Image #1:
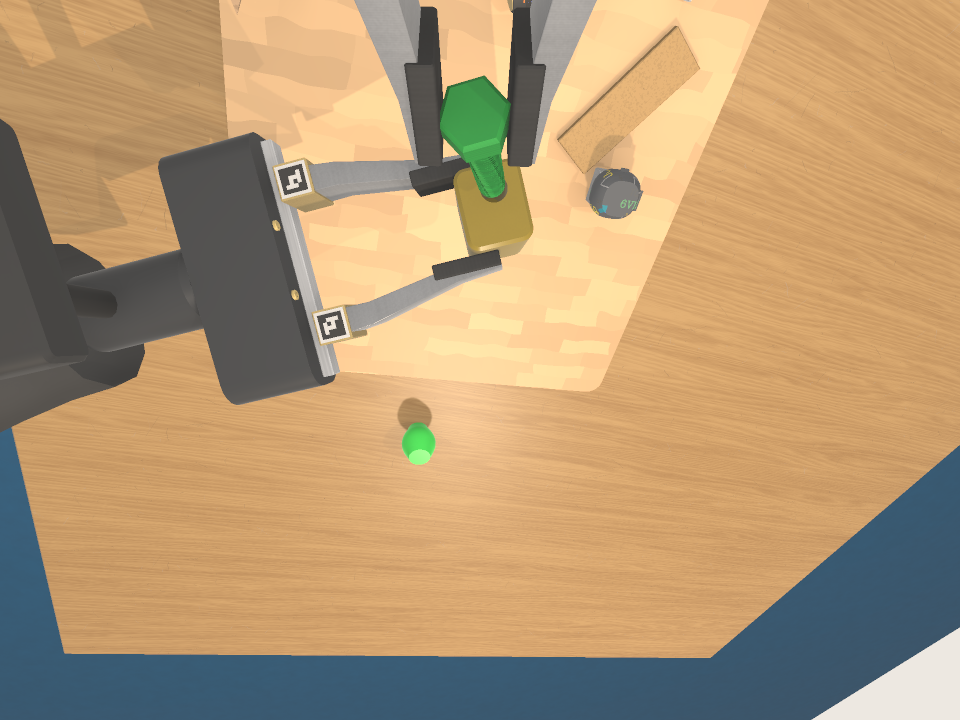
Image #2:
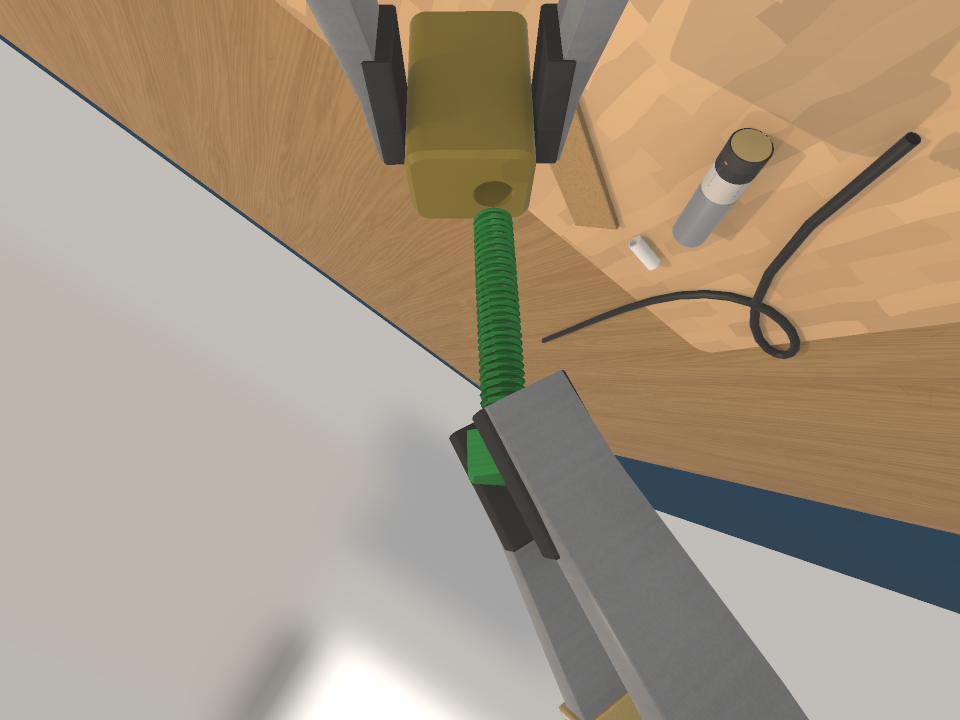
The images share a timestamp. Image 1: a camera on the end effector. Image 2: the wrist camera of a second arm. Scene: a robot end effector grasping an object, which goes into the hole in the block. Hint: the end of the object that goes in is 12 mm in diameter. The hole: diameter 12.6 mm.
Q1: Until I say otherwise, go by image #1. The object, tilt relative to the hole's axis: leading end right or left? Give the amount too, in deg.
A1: Right, 6°

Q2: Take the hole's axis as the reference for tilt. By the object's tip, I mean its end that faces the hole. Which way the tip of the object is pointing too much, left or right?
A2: It points too much to the right.
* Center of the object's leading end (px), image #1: (491, 184)
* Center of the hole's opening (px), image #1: (493, 188)
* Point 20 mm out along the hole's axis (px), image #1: (495, 175)
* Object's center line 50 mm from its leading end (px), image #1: (481, 144)
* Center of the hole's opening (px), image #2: (493, 194)
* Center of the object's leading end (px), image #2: (492, 220)
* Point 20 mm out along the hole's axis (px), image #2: (495, 252)
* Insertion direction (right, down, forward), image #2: [-0.02, -0.95, 0.31]
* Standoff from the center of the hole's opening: 10 mm
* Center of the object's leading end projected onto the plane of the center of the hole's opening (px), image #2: (491, 191)
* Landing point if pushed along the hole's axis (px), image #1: (490, 190)
